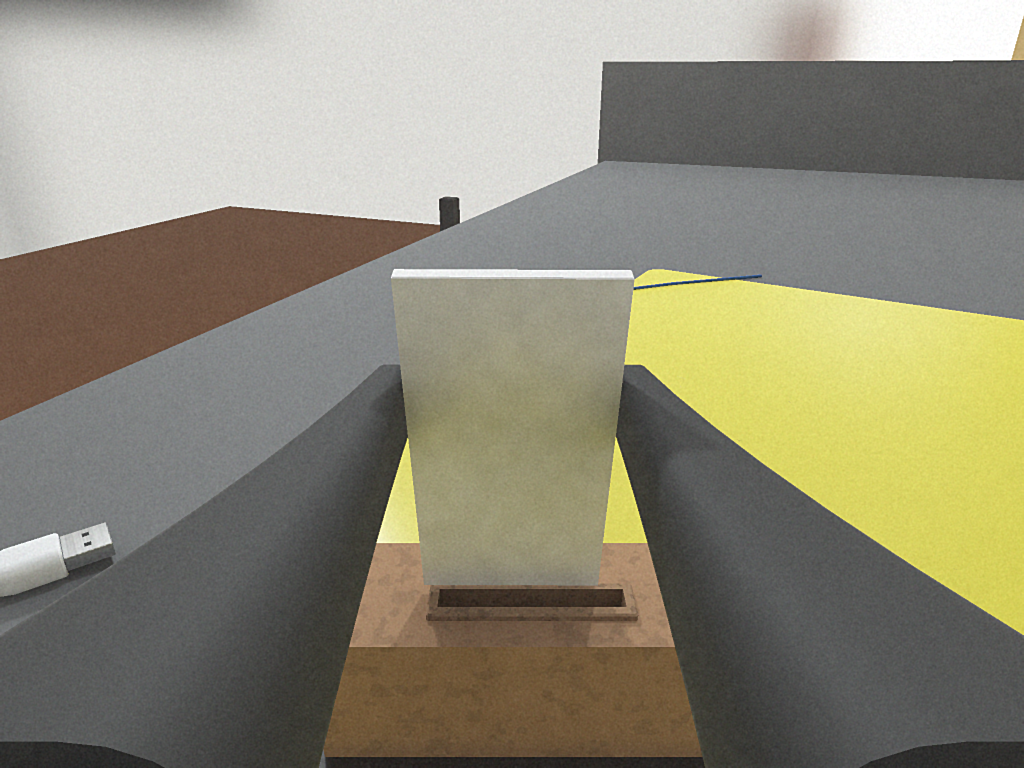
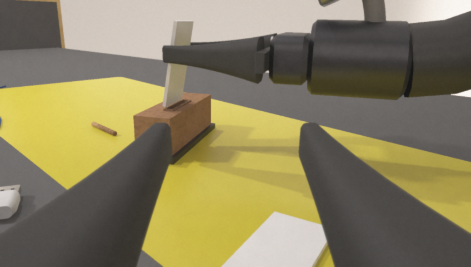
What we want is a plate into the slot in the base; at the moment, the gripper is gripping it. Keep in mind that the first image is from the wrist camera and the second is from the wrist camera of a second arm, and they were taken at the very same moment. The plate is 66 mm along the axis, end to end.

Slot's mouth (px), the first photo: (531, 597)
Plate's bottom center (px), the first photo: (511, 580)
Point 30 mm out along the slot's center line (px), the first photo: (533, 464)
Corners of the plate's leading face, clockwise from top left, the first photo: (425, 574), (596, 574), (597, 586), (424, 585)
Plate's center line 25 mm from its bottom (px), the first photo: (511, 486)
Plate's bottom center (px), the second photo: (172, 102)
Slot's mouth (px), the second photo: (177, 104)
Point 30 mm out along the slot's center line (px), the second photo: (177, 67)
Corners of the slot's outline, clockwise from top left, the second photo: (166, 108), (183, 99), (188, 99), (171, 109)
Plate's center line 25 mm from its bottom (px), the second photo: (176, 72)
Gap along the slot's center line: 1.8 mm
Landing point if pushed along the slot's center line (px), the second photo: (172, 104)
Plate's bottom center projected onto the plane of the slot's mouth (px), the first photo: (511, 587)

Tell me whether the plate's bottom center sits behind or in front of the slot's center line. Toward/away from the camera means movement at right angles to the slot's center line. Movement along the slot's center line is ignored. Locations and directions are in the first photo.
Behind

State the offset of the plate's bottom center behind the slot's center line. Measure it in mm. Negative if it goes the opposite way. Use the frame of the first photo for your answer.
2.9

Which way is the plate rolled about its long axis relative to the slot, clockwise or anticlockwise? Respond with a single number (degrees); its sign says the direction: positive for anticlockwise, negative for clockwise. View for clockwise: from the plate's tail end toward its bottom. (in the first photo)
0

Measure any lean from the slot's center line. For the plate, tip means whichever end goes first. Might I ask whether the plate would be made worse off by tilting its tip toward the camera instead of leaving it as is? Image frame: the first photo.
No

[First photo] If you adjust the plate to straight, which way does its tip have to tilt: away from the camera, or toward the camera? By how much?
Toward the camera, 10 degrees

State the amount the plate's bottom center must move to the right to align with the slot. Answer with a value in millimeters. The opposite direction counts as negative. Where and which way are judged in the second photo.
4.3

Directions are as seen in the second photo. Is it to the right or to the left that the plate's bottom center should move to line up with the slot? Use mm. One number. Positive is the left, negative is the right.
-4.3
